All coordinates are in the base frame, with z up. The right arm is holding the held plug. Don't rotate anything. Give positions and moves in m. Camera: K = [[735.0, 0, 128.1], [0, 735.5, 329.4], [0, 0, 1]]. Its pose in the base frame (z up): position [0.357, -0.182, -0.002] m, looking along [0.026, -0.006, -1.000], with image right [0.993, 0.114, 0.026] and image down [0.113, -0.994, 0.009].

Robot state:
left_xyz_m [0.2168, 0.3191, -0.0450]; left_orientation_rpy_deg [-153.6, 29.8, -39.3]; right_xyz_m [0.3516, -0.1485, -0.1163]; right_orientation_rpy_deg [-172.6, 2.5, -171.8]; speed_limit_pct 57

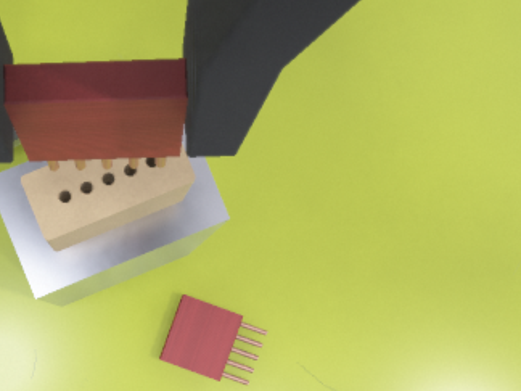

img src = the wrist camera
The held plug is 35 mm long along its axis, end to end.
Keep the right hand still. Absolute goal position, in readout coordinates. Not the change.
[0.3516, -0.1485, -0.1163]
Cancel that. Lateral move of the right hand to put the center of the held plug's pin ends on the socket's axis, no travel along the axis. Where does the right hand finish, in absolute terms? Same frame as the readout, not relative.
[0.3517, -0.1476, -0.1163]
